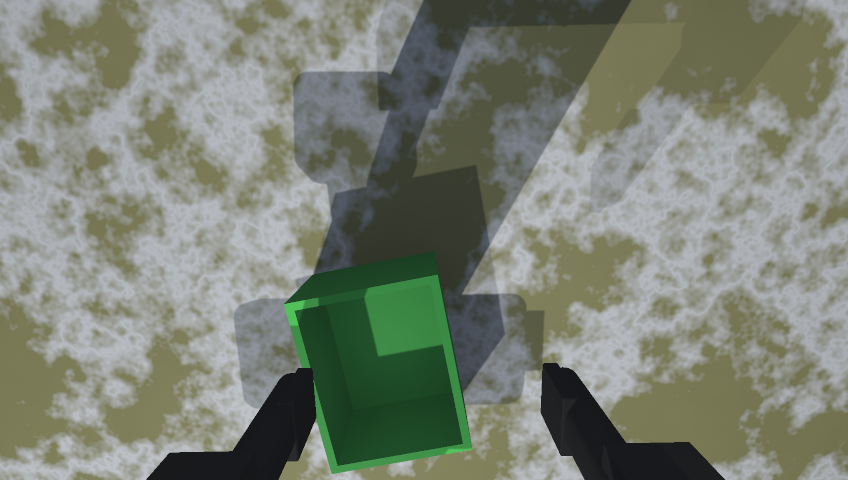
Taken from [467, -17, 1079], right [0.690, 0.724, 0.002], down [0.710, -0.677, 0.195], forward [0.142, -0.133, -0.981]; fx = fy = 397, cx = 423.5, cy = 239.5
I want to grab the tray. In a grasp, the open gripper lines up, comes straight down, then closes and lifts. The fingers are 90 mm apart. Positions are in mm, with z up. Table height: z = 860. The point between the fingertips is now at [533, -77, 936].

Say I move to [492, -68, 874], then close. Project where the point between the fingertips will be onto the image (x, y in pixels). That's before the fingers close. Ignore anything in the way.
[387, 264]

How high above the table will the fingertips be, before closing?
14 mm

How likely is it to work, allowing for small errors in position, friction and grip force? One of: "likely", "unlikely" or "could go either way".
could go either way
